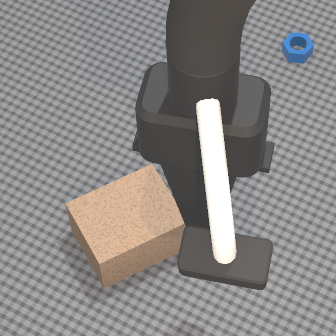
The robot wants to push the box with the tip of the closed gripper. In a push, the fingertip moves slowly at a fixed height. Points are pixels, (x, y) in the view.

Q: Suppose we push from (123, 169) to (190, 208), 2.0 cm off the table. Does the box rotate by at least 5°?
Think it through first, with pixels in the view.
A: In the view, it goes mostly right.
The center of mass is at (128, 225).
The push's line passes above the center of mass.
Pushing right, above the center of mass, turns it clockwise.
Answer: Yes
